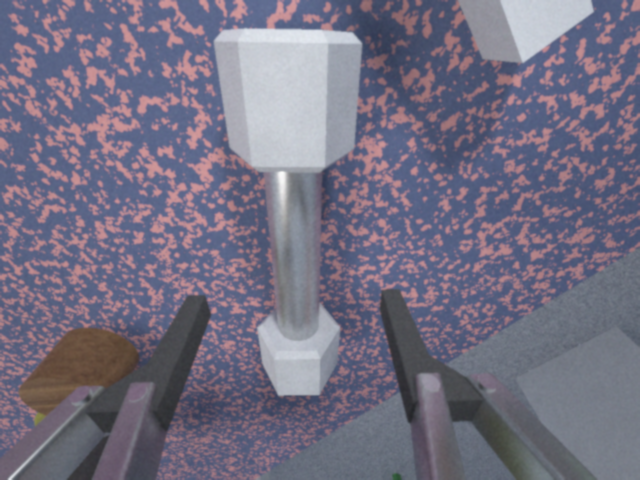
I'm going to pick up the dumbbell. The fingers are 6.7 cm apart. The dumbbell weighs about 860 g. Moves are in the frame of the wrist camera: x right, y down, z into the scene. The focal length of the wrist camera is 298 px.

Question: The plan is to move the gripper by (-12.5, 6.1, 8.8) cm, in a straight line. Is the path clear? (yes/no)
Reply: no

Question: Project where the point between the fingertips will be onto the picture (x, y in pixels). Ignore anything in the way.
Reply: (122, 364)

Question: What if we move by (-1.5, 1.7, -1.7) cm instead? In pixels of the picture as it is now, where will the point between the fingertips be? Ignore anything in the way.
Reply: (244, 364)

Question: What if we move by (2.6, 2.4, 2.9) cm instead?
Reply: (352, 339)

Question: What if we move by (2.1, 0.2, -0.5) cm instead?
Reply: (348, 310)

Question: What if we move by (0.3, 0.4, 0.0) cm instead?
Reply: (302, 311)
